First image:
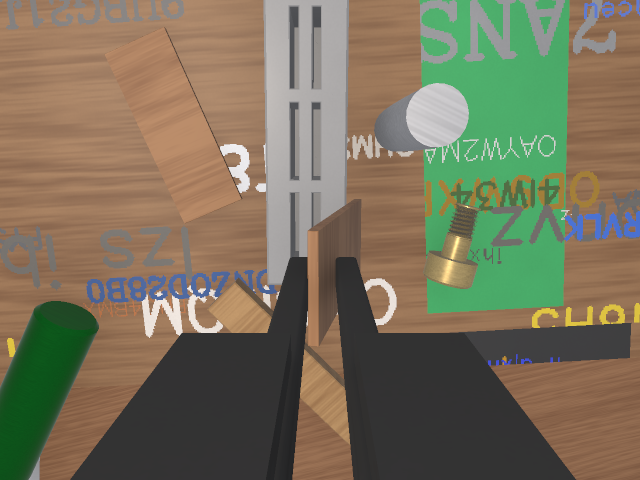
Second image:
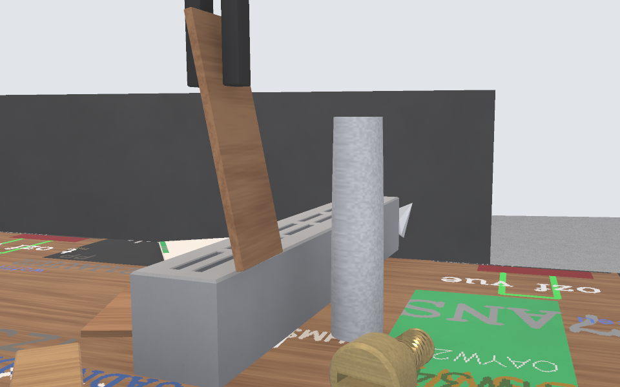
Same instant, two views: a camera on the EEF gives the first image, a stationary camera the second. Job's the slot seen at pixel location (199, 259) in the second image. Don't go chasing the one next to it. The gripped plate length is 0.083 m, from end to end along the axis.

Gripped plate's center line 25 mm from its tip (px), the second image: (246, 188)
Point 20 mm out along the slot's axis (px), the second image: (198, 203)
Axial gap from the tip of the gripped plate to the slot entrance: 2 mm
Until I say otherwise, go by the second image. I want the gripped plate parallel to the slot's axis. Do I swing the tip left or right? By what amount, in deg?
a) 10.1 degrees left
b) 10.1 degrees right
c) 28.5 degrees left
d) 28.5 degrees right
a
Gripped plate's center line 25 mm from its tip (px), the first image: (348, 246)
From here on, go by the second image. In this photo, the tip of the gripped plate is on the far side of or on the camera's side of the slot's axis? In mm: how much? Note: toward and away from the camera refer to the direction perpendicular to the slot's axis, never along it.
14 mm to the camera's side
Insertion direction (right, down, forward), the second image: [0.00, 0.99, 0.11]
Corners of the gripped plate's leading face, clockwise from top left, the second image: (236, 272), (276, 252), (283, 252), (243, 271)
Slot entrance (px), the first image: (294, 230)
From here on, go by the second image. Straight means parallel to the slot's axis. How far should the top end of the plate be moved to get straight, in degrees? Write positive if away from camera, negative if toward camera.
-5.4°
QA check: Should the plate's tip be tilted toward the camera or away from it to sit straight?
The tip should be tilted 5.4° away from the camera.
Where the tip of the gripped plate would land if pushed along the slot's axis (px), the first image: (357, 234)
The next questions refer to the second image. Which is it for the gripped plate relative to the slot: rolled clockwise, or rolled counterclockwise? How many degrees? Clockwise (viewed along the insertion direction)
0.3 degrees counterclockwise
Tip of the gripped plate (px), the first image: (357, 235)
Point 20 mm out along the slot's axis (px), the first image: (292, 238)
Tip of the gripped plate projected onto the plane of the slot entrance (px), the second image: (261, 266)
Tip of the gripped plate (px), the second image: (261, 261)
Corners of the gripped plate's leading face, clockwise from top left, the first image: (354, 198), (361, 199), (360, 271), (353, 270)
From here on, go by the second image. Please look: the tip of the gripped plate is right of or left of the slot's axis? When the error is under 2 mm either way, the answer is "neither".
Right
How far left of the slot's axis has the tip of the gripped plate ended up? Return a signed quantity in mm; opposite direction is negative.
-21
